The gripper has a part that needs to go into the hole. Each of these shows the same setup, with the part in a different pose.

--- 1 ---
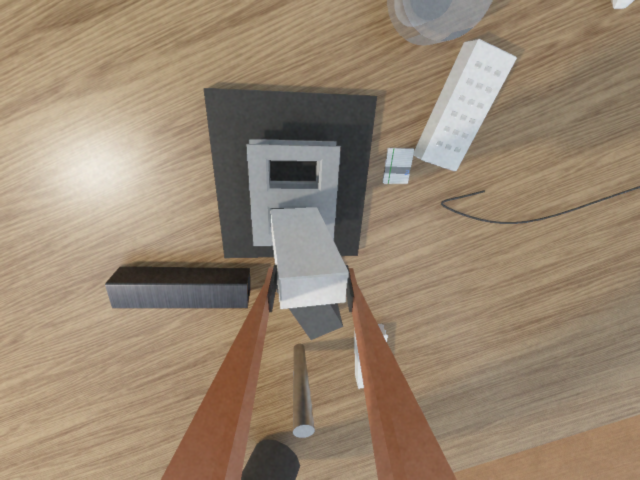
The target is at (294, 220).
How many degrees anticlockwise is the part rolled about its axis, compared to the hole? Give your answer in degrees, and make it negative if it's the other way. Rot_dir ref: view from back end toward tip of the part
1

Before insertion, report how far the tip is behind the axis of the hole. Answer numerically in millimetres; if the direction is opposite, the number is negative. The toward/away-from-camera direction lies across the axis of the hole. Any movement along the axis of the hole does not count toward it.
-3.1

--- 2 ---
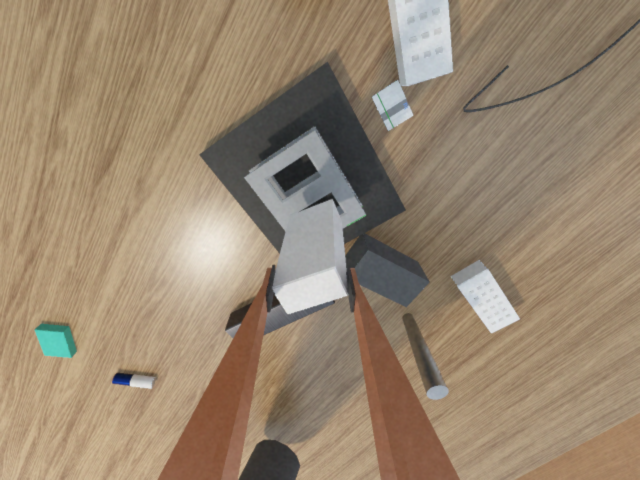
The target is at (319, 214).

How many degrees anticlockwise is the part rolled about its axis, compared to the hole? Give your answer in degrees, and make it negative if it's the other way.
-9

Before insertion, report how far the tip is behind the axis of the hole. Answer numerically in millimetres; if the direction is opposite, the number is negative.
-4.6

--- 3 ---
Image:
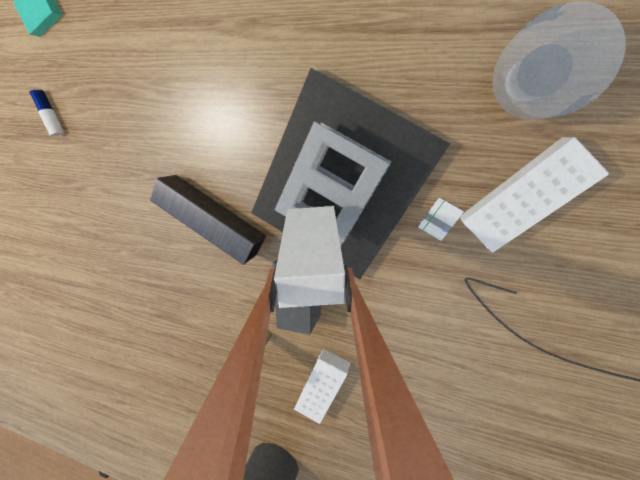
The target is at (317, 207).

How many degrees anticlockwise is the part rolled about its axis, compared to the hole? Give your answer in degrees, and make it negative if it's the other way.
30

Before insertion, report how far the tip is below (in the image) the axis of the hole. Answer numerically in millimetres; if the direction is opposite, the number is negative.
5.1

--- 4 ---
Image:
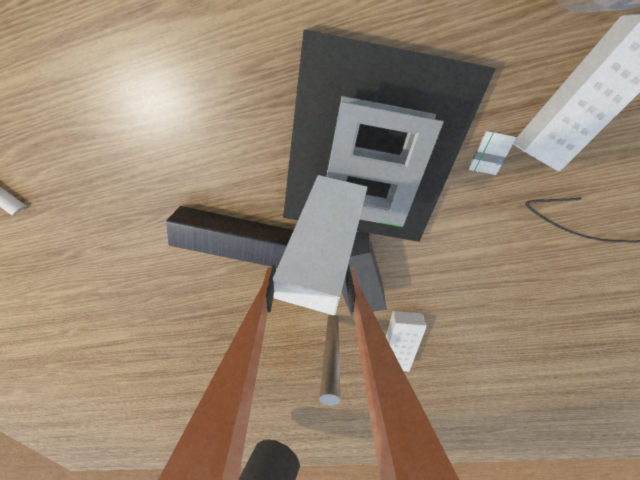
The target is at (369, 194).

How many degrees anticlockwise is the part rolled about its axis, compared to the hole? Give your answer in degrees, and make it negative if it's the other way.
2

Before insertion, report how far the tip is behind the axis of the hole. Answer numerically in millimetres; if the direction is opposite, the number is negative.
-6.9

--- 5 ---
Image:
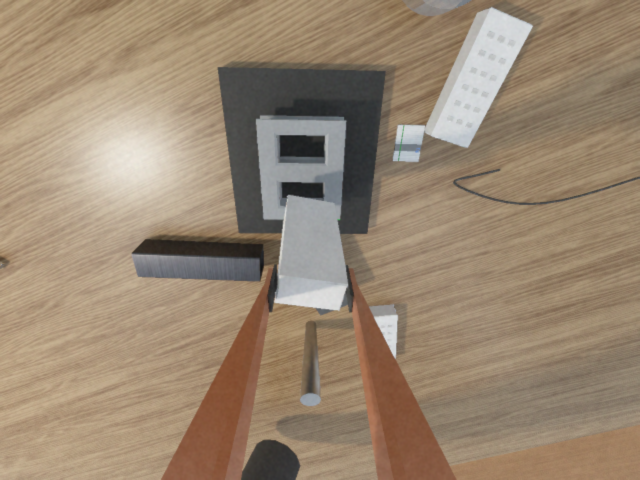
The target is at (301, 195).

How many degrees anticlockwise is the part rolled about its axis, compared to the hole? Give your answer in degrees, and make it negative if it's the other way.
-11

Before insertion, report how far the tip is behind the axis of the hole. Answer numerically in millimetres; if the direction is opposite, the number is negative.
3.0

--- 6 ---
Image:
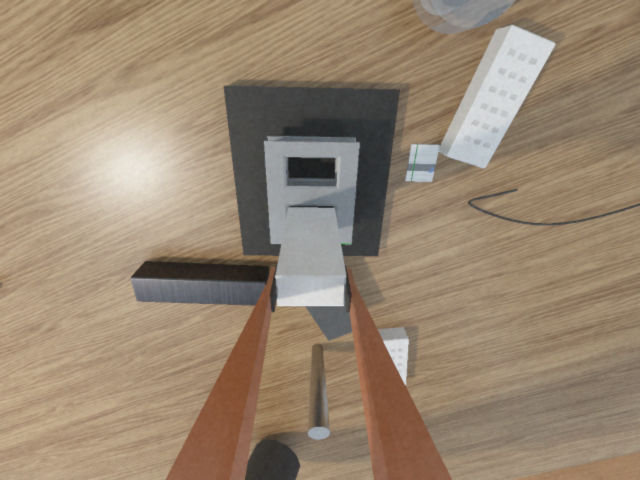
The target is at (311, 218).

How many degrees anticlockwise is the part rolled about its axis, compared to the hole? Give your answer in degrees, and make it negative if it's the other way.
0

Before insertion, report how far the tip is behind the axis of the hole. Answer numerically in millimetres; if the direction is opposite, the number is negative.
0.0

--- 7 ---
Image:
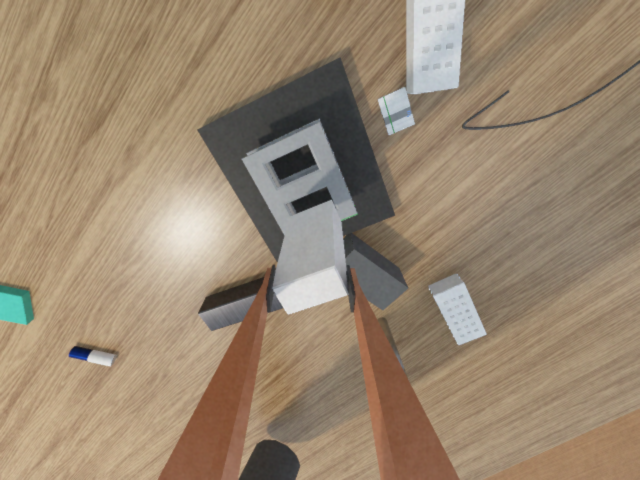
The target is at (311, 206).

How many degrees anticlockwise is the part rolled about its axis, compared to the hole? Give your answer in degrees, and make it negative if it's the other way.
0

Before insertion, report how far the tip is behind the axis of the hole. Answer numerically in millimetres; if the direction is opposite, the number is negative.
1.7

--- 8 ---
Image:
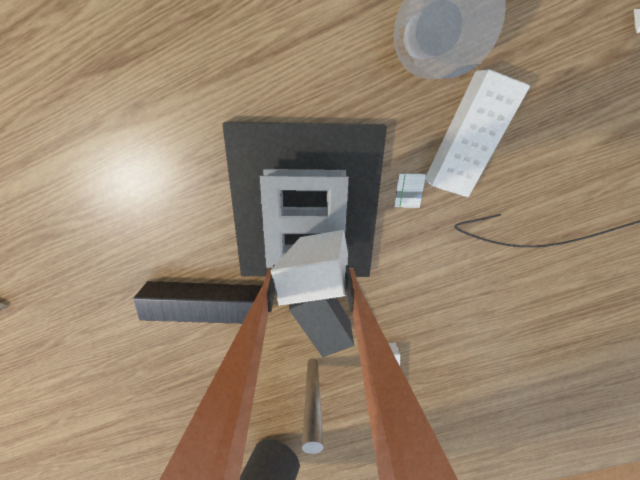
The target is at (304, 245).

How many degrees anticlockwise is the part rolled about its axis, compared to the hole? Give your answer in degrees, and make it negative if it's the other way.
13

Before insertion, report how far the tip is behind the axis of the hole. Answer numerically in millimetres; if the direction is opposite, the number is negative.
-4.1
